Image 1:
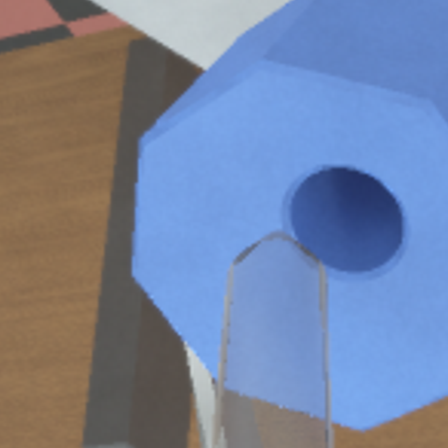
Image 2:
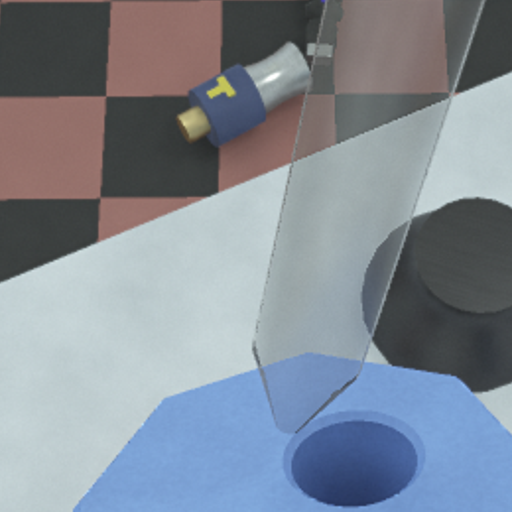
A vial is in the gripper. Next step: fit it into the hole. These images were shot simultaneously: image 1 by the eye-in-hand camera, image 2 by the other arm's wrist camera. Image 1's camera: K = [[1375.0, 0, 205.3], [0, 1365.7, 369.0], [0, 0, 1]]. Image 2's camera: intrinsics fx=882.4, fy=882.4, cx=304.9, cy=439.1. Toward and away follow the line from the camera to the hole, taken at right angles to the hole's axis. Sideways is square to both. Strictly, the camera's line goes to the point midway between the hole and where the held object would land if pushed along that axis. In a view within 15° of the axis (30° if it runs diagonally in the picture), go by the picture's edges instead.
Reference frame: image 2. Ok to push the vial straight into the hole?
No. Swing the vial's rear end 17 degrees left and 5 degrees to the far side, pivoting on its leading end. Move the vial 7.1 mm right and 1.4 mm to the near side. Then slide it straight in.
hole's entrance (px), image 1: (344, 224)
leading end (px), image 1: (277, 240)
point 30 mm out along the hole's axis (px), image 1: (265, 350)
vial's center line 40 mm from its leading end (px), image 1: (272, 428)
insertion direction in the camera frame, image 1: [0.36, -0.54, 0.76]
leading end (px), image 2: (288, 424)
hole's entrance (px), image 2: (353, 455)
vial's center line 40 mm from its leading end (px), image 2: (379, 90)
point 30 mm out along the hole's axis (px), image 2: (333, 223)
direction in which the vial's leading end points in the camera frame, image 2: [-0.21, 0.69, 0.69]
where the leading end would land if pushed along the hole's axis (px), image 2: (292, 455)
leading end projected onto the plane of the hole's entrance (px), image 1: (289, 223)
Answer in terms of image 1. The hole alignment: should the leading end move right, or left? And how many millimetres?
right, 5.8 mm
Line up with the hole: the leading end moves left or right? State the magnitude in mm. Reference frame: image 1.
right, 5.8 mm
